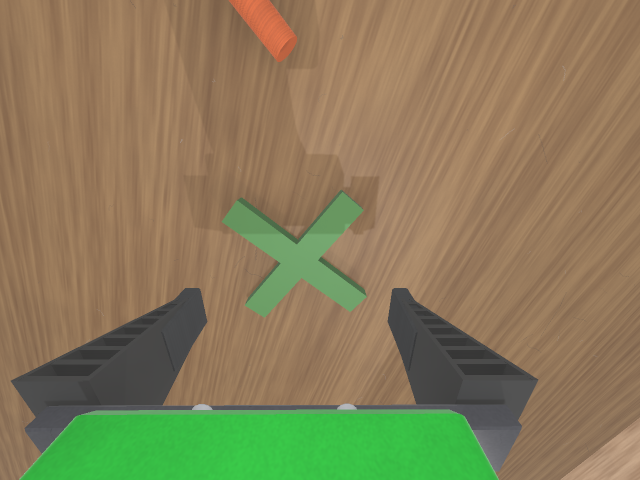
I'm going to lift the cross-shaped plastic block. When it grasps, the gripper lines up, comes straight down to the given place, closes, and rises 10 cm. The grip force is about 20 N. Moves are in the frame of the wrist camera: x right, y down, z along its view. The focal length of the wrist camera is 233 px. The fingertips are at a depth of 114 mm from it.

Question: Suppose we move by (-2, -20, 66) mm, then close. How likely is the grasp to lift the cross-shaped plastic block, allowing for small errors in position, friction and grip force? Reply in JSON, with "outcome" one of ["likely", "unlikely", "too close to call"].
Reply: {"outcome": "too close to call"}

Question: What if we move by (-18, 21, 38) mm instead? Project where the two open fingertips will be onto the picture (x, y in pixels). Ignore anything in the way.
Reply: (206, 322) and (345, 322)

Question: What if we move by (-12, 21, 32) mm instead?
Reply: (211, 325) and (356, 325)

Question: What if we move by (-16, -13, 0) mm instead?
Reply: (171, 279) and (356, 280)

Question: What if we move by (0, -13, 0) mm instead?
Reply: (204, 278) and (389, 279)

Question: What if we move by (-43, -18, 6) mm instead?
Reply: (126, 267) and (302, 268)

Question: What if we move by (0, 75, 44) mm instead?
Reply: (236, 397) and (370, 397)
